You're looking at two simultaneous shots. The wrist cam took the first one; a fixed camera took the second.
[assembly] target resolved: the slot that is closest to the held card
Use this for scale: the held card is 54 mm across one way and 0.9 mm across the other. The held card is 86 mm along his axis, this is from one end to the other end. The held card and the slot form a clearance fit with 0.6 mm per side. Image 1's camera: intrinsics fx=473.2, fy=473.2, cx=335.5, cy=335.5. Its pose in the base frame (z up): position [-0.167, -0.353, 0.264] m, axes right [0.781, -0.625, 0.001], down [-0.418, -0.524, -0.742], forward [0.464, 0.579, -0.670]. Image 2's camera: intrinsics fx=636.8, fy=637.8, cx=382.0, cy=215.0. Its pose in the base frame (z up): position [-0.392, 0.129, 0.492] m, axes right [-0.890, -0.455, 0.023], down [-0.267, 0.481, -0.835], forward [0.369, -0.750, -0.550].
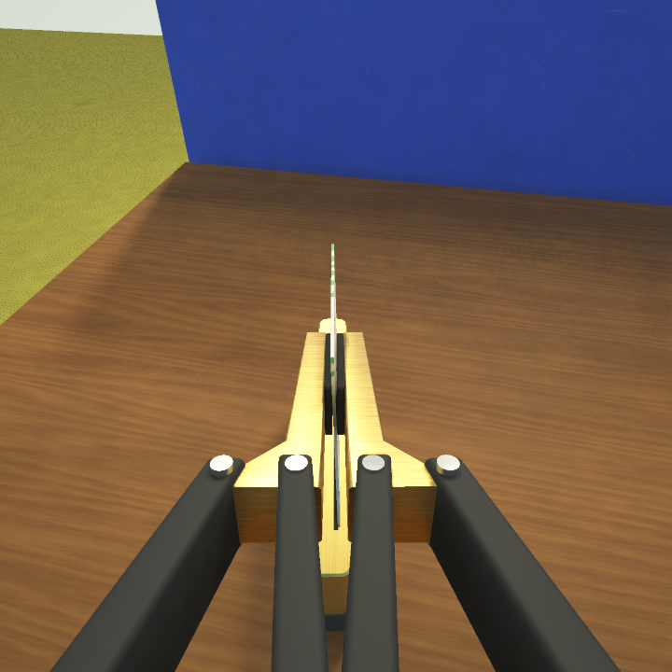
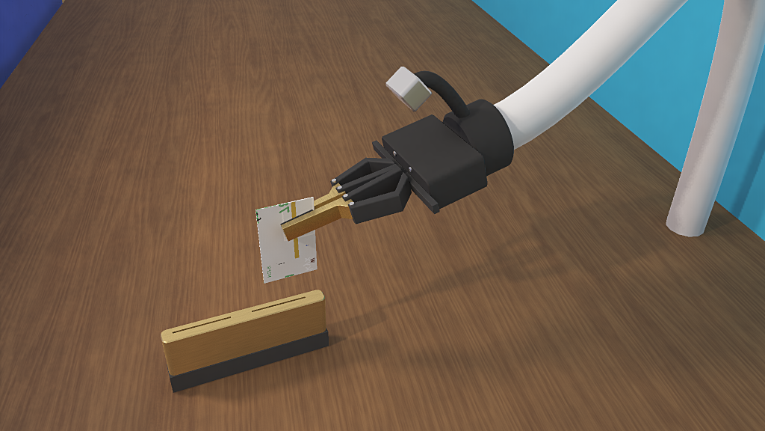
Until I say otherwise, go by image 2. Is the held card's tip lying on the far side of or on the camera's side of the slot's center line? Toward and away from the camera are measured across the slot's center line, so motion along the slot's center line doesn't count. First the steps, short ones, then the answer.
Image 2: tip at (290, 276), slot at (279, 304)
Image 1: tip at (338, 463), slot at (335, 473)
Let g be the gap along the axis, d the offset away from image 2's camera, and s the offset to the right in image 2
s ≈ 13.7 mm
In image 2 it looks 25.8 mm out along the axis: 0.76 g + 0.65 d - 0.01 s = 25.8
In image 1 it looks 1.1 mm across the axis (right is positive): 0.97 d - 0.24 s = 1.1
Solving: g = 30.3 mm, d = 4.5 mm
Answer: far side

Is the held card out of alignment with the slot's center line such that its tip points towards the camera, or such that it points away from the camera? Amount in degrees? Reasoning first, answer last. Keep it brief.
If it were straight, the held card would be seen about 51° from end-on
It's seen about 50° from end-on
Its upper end leans 51 - 50 = 1° towards the camera, so its tip points away from the camera
Answer: 1° away

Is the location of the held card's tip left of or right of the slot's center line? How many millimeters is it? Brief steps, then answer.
Tip at (290, 276), slot at (279, 304)
Gap along the axis ≈ 30.3 mm
Pushed straight in, it lands at (292, 299)
Its miss has a component of 13.9 px right
Scale that way ≈ 1.01 px/mm
Offset = 13.9 / 1.01 = 13.8 mm
Answer: 13.8 mm right

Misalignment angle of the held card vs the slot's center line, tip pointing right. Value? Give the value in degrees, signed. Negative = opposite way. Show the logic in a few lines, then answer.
Tip at (290, 276)
50 mm back along its center line: (287, 235)
If it were straight, that would be at (287, 234)
The difference has a component of 0.4 px left
At about 1.08 px/mm, that's 0.4 / 1.08 = 0.4 mm
Its upper end leans asin(0.4 / 50) = 0° that way
Answer: 0
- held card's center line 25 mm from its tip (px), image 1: (337, 425)
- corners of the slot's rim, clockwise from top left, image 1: (333, 426), (337, 426), (338, 529), (333, 529)
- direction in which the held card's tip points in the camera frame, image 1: [0.02, 0.75, 0.66]
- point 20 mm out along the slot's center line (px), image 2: (277, 288)
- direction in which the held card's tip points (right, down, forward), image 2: [-0.02, 0.82, 0.57]
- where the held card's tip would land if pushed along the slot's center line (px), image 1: (338, 501)
